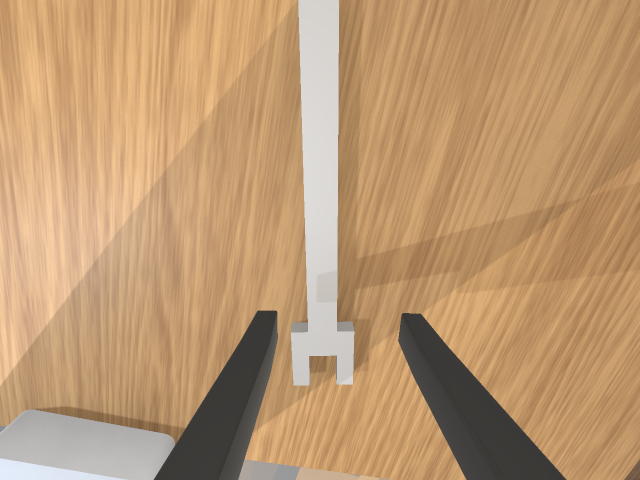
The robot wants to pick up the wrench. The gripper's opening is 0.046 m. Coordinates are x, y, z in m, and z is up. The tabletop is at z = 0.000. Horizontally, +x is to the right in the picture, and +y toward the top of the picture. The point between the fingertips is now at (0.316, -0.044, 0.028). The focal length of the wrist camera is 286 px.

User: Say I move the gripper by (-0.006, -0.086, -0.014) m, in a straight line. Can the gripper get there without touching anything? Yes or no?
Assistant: Yes
